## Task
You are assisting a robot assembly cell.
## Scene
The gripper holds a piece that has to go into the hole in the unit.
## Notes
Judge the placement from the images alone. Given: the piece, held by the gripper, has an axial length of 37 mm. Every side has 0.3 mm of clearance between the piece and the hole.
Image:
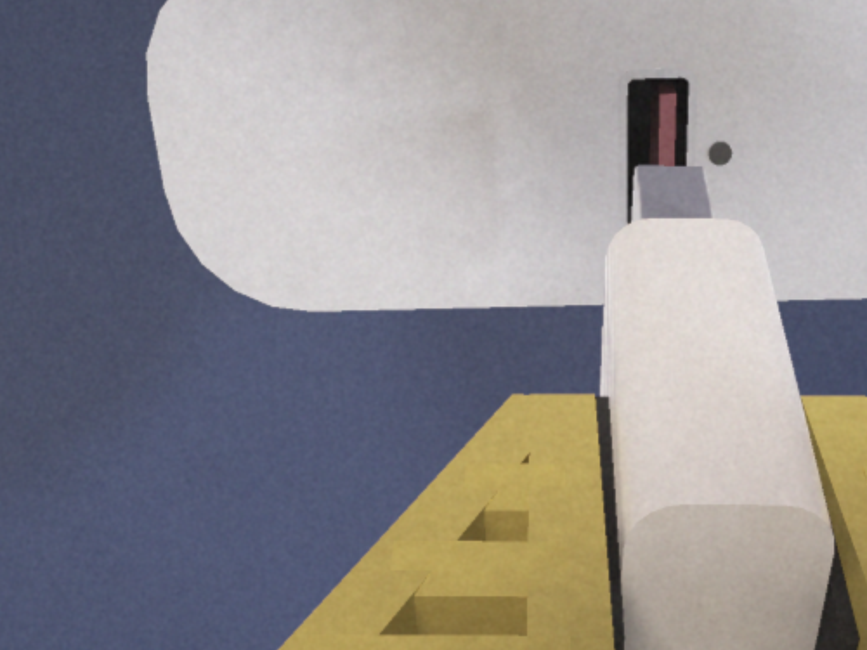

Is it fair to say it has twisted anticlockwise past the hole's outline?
No

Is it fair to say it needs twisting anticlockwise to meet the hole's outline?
Yes

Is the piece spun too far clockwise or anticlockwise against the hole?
clockwise

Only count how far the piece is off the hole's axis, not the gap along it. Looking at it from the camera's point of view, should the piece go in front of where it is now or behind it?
behind

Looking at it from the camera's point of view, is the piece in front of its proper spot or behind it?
front

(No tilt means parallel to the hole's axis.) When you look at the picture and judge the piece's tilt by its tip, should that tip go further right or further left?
The tip should go further left.

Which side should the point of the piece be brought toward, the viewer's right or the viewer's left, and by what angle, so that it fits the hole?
The viewer's left, 3°

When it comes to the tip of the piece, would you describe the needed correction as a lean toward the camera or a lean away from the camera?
Away

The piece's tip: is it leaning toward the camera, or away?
toward

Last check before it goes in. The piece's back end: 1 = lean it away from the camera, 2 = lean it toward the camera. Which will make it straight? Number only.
2

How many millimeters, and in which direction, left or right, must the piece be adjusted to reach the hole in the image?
1 mm, right
